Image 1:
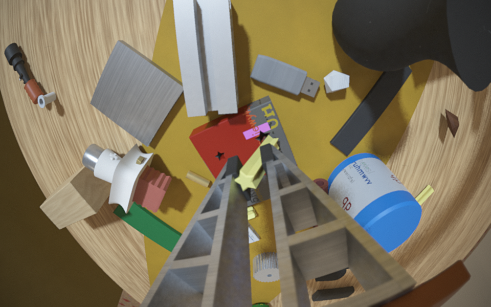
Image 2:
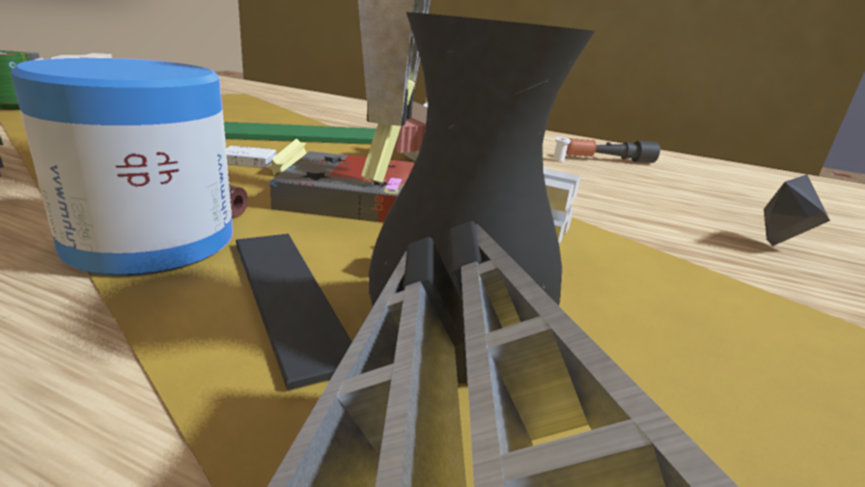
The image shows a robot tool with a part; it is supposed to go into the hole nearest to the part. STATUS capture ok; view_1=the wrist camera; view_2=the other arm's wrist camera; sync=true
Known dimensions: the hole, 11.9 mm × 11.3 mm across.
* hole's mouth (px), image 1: (263, 138)
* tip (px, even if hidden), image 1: (272, 142)
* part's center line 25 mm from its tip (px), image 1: (262, 157)
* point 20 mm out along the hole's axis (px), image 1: (266, 152)
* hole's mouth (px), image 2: (380, 183)
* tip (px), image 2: (371, 179)
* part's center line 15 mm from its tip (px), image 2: (380, 151)
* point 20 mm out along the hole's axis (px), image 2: (382, 146)
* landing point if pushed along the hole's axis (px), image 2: (370, 185)
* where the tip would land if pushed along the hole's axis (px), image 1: (271, 140)
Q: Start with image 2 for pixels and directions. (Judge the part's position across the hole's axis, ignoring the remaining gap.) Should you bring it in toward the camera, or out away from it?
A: Out away from it
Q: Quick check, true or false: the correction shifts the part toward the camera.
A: False
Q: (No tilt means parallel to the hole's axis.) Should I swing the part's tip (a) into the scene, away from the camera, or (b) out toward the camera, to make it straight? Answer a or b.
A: a
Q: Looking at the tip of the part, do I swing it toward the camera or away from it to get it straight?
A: Away
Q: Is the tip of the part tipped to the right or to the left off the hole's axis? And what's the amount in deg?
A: left, 15°
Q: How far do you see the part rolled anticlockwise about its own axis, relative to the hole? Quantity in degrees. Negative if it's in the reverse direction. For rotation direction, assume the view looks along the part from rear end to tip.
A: 1
